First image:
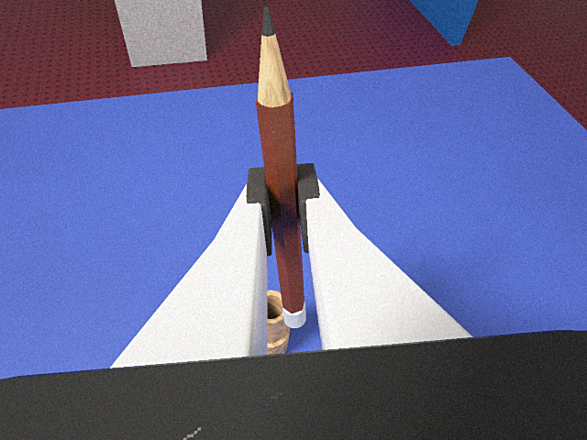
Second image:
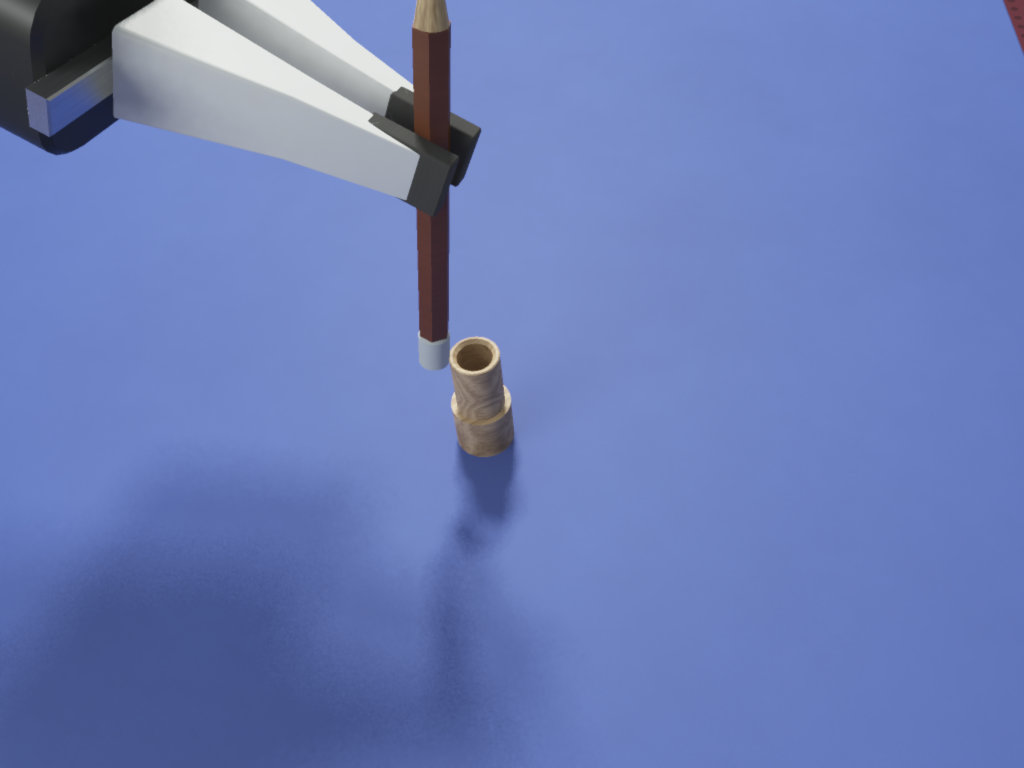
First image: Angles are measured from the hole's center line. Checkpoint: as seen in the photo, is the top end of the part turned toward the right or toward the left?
left
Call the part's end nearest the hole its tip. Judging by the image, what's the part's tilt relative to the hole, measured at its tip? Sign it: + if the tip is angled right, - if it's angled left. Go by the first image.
7°
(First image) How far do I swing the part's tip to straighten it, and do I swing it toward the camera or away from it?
4°, away from the camera
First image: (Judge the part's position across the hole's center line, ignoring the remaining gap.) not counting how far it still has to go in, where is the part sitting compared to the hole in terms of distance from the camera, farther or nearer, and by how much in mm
nearer, 7.4 mm
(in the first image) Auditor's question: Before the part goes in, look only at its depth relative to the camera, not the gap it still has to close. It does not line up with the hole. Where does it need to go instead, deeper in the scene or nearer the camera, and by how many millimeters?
Deeper in the scene, 7.4 mm
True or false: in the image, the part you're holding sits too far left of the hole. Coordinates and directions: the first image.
False
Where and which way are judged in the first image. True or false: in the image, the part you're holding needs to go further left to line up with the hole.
True
